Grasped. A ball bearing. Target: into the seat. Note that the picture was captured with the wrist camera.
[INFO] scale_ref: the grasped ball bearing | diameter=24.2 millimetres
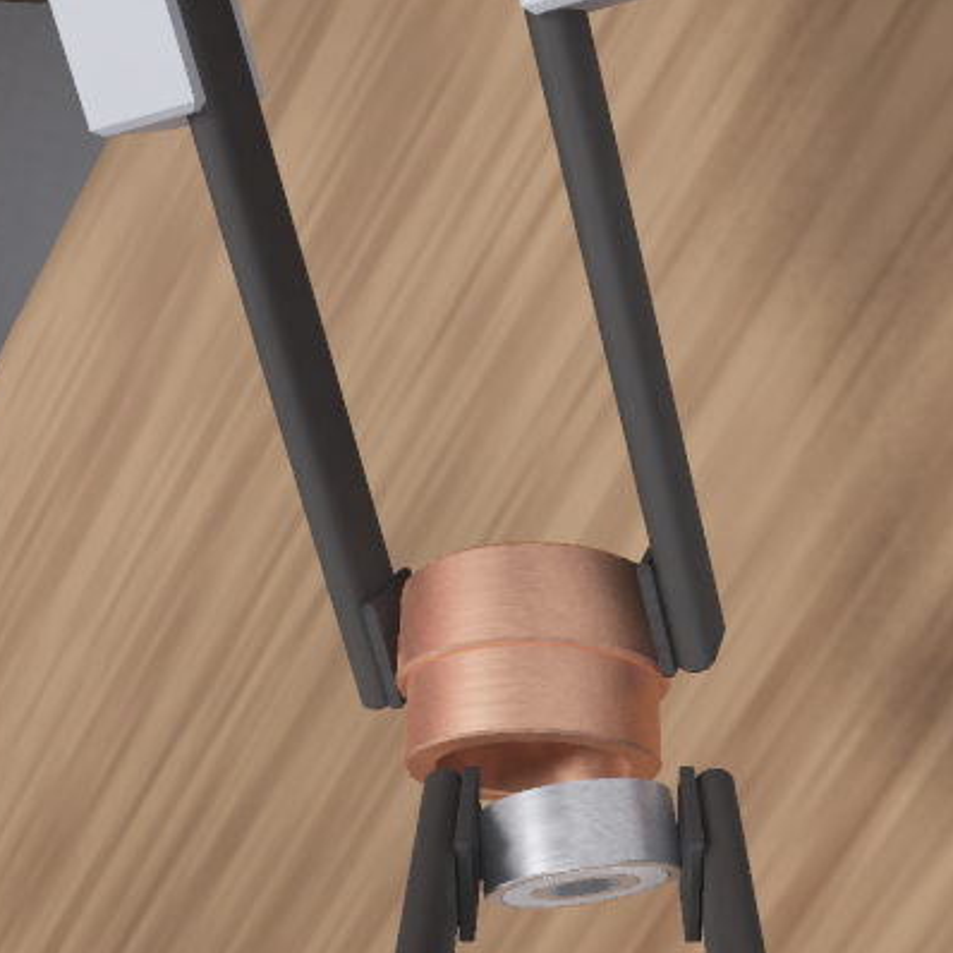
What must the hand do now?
Swing the ball bearing's back end 7.9° left, pivoting on its leading end. Shift the ball bearing 5.2 mm left and 4.3 mm farther from the camera. Then slide it straight in.
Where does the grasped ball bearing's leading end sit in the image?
[573, 807]
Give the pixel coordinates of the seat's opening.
[532, 770]
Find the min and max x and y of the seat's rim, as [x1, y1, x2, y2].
[436, 741, 628, 795]
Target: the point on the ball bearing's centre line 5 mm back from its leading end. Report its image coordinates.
[579, 848]
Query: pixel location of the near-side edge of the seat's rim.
[531, 741]
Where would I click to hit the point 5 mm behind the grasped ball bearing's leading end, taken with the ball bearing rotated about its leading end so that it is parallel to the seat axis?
[573, 848]
